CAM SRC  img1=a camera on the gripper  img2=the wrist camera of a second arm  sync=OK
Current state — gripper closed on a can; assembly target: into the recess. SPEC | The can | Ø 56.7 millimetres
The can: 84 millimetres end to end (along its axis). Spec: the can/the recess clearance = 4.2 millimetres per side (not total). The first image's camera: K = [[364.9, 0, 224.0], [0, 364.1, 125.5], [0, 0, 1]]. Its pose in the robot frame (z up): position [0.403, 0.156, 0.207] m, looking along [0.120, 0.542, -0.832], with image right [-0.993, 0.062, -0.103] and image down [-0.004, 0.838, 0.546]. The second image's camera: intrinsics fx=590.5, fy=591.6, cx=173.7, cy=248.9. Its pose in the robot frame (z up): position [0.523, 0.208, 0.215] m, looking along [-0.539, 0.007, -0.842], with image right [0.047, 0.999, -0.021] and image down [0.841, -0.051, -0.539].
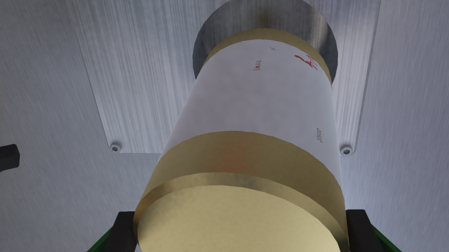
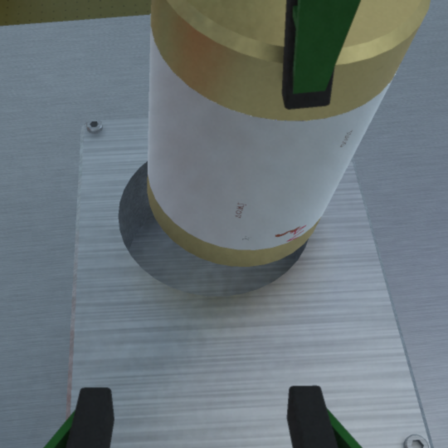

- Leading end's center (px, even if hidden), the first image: [264, 88]
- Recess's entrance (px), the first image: [263, 65]
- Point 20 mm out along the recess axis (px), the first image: [262, 85]
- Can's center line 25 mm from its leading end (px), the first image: [258, 121]
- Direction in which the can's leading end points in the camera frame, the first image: [0.17, -0.60, 0.78]
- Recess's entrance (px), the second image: [214, 211]
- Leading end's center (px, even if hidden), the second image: [234, 191]
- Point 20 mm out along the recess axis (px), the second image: [216, 172]
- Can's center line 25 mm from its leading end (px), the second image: [246, 142]
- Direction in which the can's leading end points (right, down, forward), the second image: [-0.05, 0.48, 0.88]
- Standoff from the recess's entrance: 10 mm
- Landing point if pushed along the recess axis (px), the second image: [232, 209]
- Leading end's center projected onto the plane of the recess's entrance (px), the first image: [264, 78]
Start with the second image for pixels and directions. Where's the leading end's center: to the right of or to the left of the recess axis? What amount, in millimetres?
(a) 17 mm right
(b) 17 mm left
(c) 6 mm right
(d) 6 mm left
c
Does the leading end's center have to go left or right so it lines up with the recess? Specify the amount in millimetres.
6 mm left
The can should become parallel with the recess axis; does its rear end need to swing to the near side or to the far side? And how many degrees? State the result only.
3.7 degrees to the far side
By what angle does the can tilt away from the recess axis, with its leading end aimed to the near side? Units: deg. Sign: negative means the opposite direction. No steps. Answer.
-3.7
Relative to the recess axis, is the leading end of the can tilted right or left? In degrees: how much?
4.7 degrees left
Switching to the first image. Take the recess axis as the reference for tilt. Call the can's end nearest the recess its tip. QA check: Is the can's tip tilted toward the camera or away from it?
The tip is tilted 4.2° toward the camera.
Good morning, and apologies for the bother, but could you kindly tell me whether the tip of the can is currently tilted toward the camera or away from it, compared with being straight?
Toward
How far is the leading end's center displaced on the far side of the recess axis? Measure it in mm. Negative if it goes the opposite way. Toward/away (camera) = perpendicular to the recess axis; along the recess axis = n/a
6
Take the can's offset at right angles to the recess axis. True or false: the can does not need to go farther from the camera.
True
